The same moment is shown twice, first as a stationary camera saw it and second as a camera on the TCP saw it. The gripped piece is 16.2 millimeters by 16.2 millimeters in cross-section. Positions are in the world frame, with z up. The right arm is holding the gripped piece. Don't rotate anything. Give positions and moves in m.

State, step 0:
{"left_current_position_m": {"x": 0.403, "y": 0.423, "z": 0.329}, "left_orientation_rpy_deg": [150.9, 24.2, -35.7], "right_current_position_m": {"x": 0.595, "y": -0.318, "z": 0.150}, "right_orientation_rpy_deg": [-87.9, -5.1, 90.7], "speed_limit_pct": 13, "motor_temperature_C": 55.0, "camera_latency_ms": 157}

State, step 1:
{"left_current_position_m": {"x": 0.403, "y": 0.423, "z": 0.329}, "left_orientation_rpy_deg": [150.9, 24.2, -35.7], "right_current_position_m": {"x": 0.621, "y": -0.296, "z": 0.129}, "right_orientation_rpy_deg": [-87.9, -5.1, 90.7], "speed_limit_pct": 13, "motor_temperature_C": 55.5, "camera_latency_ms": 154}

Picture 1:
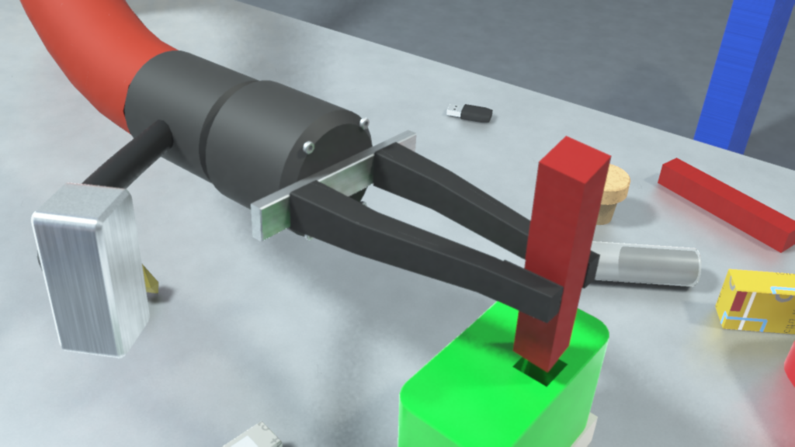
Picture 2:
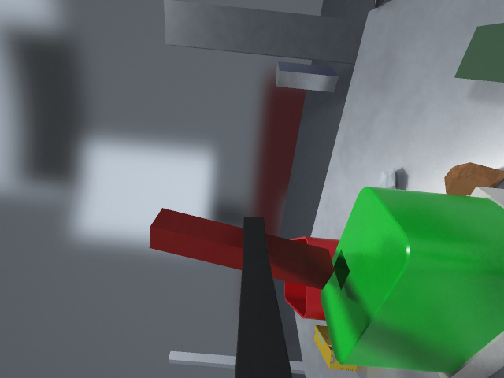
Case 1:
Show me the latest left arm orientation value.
[150.9, 24.2, -35.7]
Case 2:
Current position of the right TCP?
{"x": 0.621, "y": -0.296, "z": 0.129}
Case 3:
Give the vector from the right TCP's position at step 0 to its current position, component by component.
{"x": 0.026, "y": 0.022, "z": -0.021}
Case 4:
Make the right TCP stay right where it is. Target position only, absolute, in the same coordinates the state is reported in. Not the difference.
{"x": 0.621, "y": -0.296, "z": 0.129}
